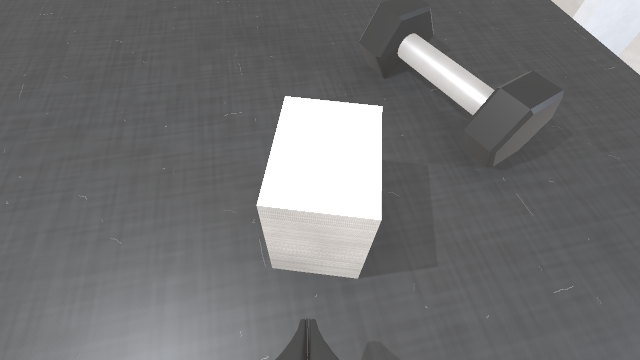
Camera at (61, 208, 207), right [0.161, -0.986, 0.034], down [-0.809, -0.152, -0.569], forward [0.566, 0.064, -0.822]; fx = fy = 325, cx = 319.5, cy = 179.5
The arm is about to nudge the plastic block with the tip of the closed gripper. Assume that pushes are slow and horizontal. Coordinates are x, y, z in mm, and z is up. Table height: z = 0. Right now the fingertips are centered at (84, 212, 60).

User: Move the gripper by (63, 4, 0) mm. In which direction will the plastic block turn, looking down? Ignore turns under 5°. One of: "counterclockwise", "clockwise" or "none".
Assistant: none

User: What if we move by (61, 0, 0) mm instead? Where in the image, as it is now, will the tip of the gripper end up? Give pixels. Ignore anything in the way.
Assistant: (329, 208)

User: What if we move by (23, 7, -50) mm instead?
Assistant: (302, 306)

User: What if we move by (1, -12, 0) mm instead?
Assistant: (337, 340)

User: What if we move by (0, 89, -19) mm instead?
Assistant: (124, 309)

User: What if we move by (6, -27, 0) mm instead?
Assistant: (373, 333)

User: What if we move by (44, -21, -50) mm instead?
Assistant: (354, 277)
